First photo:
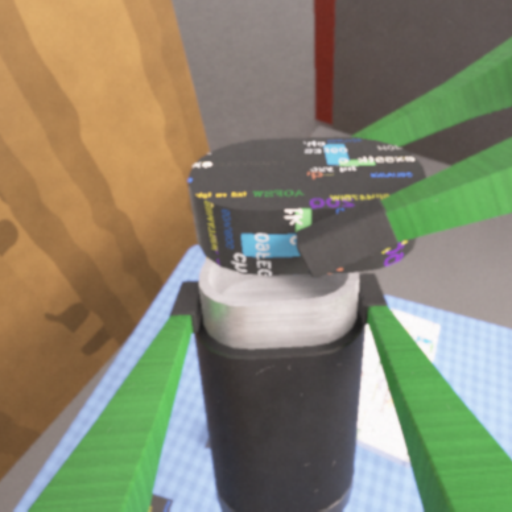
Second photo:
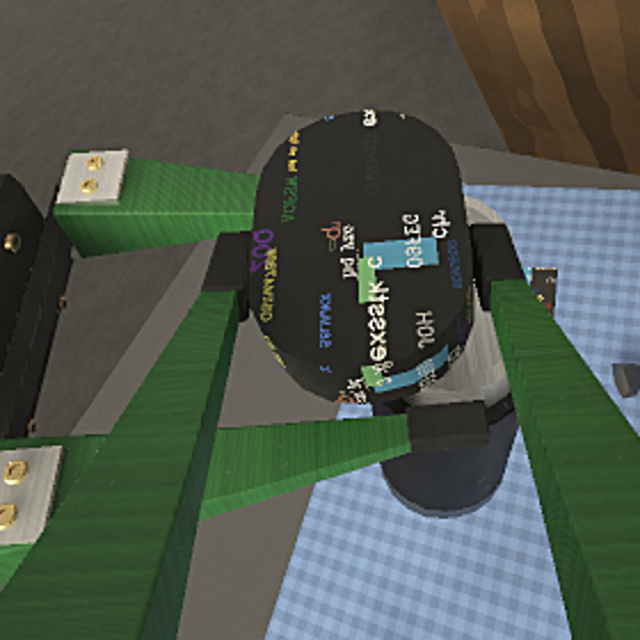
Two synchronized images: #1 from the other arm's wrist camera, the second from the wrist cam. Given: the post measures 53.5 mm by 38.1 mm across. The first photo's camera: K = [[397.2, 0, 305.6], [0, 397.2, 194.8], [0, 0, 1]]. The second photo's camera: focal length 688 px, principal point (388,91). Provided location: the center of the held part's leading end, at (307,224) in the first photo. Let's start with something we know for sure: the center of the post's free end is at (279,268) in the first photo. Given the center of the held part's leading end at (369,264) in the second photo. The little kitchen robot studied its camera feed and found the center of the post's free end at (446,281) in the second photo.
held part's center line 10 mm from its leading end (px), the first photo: (307,192)
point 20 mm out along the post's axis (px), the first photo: (278,216)
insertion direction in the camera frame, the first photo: [0.00, 0.92, 0.40]
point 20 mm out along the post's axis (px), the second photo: (448,240)
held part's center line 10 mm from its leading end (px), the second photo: (363,239)
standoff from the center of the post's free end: 27 mm
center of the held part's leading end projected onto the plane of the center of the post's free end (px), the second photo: (375,318)
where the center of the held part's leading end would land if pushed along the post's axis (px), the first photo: (307,302)

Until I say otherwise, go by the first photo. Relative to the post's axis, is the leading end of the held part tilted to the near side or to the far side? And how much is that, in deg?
4 deg to the far side

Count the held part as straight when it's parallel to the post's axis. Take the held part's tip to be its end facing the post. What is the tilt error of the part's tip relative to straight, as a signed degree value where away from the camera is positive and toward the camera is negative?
+4°

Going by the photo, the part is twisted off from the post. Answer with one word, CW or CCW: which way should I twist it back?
CCW

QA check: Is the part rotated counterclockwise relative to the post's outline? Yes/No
No

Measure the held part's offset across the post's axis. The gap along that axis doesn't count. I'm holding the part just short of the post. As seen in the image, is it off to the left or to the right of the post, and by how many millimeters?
To the right, 9 mm

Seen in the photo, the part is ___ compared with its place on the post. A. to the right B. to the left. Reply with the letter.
A

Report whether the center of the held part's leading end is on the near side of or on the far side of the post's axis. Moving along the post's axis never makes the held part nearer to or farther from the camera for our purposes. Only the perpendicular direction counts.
near side

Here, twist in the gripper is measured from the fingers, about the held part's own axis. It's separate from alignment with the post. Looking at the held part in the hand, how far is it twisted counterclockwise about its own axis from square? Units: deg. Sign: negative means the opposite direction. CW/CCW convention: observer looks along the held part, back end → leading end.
0

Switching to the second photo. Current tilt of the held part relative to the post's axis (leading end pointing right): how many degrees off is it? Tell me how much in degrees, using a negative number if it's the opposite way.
5

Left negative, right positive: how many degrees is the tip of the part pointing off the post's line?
5°
